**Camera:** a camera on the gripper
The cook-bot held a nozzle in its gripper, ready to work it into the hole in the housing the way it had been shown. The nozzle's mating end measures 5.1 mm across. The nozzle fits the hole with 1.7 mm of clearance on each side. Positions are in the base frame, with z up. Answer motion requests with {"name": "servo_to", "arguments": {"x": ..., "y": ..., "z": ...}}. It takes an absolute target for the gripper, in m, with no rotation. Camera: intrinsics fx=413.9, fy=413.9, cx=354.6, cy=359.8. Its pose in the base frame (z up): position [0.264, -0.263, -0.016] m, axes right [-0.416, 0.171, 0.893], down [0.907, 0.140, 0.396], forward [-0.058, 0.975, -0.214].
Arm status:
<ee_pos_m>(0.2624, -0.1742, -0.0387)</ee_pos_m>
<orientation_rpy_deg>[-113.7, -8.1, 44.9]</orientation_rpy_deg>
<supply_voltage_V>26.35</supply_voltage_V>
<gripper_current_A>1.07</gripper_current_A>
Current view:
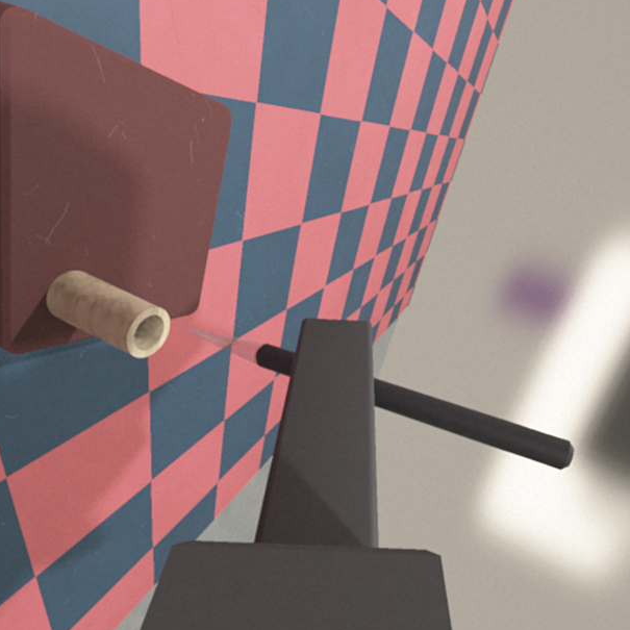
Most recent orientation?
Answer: [-113.7, -8.1, 44.9]
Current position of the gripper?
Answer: (0.2624, -0.1742, -0.0387)
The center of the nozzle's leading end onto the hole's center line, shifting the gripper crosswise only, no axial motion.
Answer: {"name": "servo_to", "arguments": {"x": 0.2661, "y": -0.1851, "z": -0.0387}}
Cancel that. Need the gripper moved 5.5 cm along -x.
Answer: {"name": "servo_to", "arguments": {"x": 0.2074, "y": -0.1742, "z": -0.0387}}
